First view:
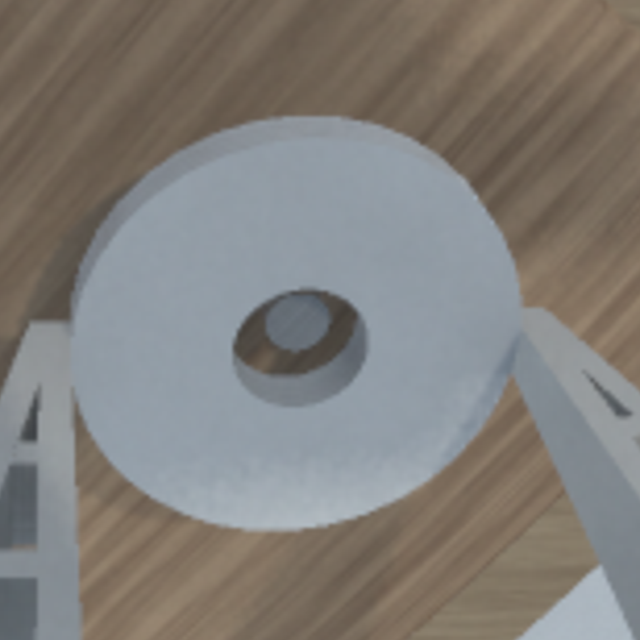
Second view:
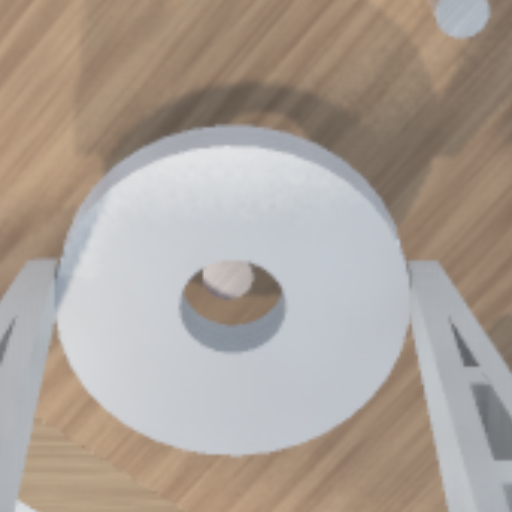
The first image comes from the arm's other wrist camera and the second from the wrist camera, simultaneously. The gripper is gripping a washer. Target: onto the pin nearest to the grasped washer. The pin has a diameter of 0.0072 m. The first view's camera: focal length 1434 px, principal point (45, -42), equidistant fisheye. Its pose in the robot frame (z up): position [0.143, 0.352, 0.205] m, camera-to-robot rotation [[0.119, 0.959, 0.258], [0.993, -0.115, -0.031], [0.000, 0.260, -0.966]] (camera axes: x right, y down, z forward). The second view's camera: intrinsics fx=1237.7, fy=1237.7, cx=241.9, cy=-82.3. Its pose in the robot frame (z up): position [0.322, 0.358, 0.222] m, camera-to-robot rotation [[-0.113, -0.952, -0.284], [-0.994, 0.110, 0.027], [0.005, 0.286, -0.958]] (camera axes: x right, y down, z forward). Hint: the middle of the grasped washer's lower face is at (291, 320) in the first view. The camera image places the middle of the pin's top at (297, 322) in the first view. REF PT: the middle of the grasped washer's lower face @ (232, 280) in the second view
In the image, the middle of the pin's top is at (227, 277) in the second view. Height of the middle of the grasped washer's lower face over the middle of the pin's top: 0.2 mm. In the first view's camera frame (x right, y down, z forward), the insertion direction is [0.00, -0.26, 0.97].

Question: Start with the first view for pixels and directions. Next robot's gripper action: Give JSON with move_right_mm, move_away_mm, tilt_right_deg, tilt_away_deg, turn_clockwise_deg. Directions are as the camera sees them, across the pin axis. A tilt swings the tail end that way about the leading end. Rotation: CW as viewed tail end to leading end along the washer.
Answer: {"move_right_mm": 0.6, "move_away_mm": 0.6, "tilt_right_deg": 0, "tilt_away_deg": 0, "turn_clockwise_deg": 0}
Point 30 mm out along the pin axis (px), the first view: (348, 480)
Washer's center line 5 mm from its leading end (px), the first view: (298, 343)
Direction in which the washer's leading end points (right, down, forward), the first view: [0.00, -0.26, 0.97]
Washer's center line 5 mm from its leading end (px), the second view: (232, 301)
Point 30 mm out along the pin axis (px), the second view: (225, 420)
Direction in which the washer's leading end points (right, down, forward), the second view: [-0.01, -0.29, 0.96]
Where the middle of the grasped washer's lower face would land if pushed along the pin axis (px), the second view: (232, 279)
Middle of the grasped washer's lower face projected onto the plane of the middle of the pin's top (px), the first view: (291, 319)
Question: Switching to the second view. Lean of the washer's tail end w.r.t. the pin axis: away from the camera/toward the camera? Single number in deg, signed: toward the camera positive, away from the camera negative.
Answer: 0
